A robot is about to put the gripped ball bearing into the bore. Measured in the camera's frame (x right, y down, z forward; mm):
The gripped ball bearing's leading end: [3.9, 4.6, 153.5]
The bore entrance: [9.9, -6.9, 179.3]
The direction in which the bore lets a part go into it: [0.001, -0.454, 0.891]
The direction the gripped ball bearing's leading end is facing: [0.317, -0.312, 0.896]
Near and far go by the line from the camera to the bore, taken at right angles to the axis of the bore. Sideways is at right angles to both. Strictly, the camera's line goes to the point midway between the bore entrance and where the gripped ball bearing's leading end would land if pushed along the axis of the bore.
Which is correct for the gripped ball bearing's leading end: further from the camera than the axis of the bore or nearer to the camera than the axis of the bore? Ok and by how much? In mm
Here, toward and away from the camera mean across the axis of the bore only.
Nearer, 2 mm
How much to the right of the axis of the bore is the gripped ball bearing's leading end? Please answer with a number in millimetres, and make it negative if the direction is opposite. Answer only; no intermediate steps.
-6
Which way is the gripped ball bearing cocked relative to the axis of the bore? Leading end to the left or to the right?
Right
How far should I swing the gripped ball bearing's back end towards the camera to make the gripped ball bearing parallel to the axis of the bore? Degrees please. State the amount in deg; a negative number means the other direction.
-9
